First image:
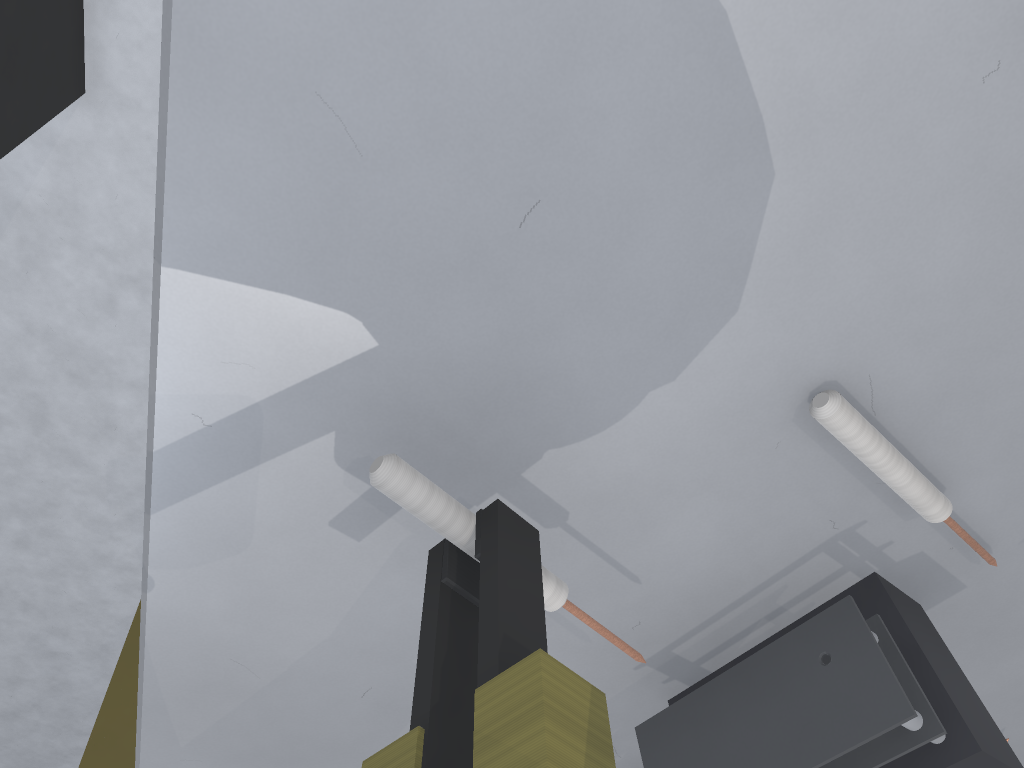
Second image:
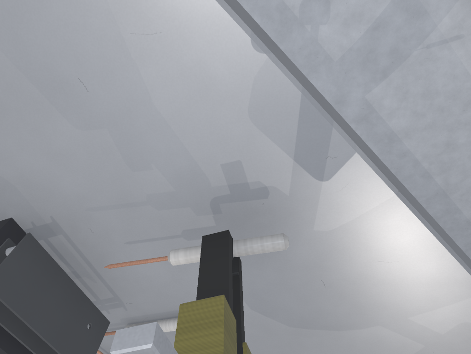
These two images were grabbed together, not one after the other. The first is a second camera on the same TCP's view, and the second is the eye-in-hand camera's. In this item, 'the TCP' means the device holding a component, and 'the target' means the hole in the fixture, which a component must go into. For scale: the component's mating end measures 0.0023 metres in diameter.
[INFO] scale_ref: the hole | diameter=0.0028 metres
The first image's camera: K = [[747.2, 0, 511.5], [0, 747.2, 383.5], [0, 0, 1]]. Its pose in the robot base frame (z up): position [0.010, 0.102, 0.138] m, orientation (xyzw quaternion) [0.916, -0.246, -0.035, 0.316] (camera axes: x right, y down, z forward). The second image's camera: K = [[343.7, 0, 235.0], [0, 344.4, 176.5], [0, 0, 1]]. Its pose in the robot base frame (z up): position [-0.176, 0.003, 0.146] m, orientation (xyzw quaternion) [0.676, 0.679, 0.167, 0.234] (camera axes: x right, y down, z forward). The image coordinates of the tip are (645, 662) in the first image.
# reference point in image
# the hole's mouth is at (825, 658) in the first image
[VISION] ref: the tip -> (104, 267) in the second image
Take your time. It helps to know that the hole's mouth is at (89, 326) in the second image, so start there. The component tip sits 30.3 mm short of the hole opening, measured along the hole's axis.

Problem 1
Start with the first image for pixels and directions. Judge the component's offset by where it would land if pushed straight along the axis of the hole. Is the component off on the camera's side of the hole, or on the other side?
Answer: the other side
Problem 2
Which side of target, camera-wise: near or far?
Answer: Far.
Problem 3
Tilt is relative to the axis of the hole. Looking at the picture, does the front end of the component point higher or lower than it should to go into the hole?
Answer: lower
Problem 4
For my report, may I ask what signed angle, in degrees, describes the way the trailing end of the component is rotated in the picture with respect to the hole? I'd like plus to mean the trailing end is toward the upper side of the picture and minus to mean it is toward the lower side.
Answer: +7.3°
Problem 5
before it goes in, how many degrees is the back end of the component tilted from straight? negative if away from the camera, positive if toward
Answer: +2.7°
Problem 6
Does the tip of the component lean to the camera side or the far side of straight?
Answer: It leans to the far side, by 2.7°.
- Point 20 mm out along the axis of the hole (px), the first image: (781, 633)
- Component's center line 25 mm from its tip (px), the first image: (590, 622)
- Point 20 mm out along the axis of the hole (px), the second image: (117, 321)
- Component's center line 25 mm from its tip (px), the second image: (146, 261)
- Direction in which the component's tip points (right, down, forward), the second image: [-0.97, 0.17, 0.17]
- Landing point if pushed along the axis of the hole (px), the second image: (59, 277)
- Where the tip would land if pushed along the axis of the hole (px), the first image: (714, 696)
